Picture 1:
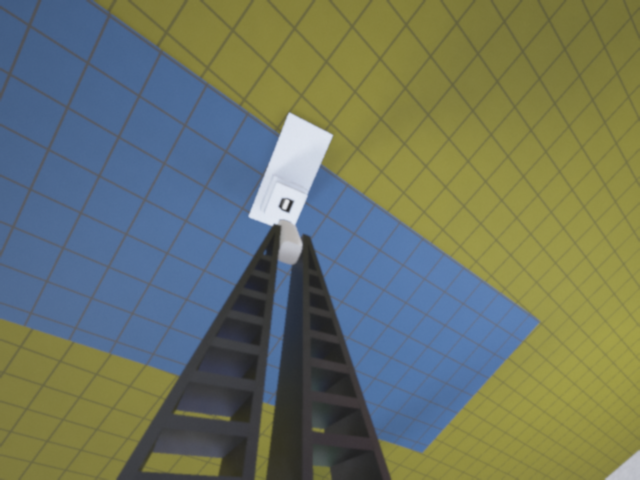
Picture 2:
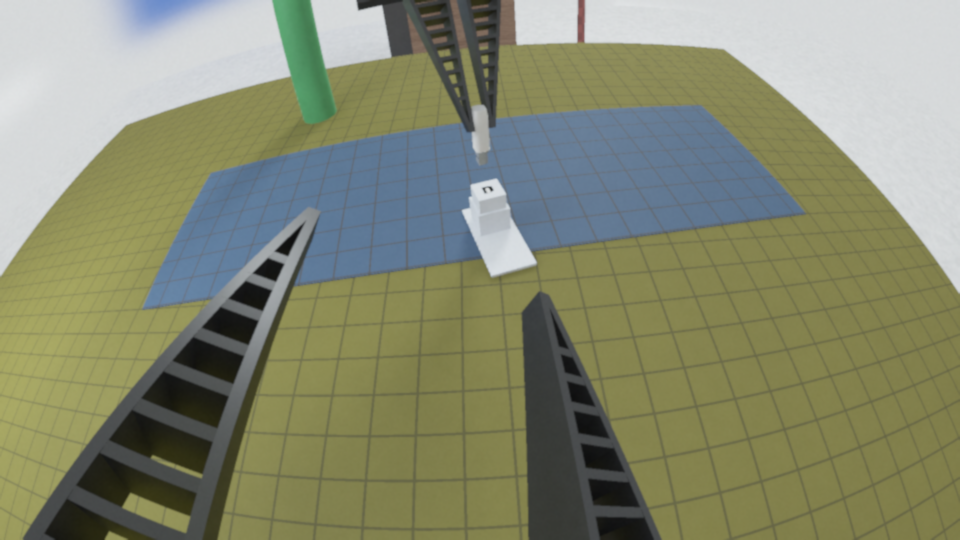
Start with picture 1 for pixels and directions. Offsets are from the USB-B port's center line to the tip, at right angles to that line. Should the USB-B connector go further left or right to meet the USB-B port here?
right

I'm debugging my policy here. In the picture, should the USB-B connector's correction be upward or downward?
Upward

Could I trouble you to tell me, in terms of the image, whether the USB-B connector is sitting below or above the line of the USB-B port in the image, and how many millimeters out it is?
Below, 8.3 mm
